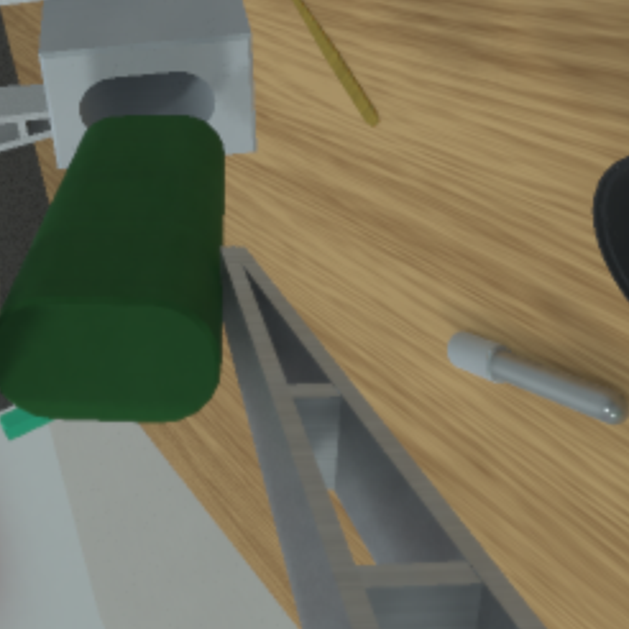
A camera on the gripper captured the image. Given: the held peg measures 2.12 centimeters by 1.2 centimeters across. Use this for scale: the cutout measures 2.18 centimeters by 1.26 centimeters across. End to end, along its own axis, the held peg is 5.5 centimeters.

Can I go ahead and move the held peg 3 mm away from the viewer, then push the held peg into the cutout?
No. Tilt the held peg's tail end 6° to the right and 20° away from the viewer, pivoting on its tip. Then make that move, and push it straight in.
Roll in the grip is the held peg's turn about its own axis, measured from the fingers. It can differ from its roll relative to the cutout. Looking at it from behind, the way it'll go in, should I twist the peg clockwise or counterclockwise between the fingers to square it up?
clockwise
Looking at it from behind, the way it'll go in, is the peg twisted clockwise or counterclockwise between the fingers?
counterclockwise
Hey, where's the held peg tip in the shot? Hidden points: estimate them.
(151, 154)
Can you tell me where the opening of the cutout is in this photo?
(147, 107)
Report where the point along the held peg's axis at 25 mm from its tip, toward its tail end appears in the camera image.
(134, 224)
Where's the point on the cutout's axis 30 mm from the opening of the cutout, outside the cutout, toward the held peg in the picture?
(158, 241)
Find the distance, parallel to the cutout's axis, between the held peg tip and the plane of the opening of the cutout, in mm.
15 mm
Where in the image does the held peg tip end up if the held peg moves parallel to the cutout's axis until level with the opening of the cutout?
(145, 92)
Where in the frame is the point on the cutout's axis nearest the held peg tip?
(152, 170)
